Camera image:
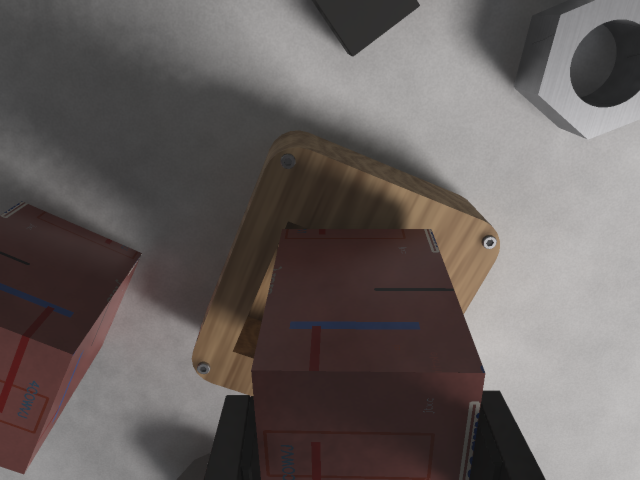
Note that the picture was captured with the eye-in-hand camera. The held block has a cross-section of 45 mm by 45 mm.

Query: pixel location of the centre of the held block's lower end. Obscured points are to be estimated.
(355, 292)
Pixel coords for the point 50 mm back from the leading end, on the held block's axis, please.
(361, 403)
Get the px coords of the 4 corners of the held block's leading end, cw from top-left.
(282, 229), (431, 228), (421, 350), (288, 348)
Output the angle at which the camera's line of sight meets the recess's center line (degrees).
30.3°
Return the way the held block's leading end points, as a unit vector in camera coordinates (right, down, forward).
[0.04, -0.44, 0.90]
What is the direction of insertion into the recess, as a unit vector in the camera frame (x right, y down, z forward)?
[-0.02, -0.38, 0.93]
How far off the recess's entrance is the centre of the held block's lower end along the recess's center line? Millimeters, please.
4.0 mm
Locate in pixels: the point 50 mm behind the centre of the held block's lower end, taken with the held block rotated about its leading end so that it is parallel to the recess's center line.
(375, 392)
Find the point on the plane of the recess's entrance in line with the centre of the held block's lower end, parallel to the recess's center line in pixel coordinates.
(354, 287)
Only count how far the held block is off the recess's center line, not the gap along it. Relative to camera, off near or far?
Near
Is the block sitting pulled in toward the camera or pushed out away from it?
Pulled in toward the camera, 9.3 mm.
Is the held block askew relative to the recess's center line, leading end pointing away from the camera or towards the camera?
Towards
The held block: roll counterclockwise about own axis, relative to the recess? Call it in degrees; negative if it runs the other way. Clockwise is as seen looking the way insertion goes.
+23.9
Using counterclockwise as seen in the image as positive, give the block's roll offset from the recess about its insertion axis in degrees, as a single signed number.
23.9
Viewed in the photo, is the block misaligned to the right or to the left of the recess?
Right
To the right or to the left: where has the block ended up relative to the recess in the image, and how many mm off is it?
To the right, 9.0 mm
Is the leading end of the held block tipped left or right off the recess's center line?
Right
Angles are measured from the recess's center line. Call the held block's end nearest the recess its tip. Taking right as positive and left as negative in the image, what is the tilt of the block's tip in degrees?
4.2°
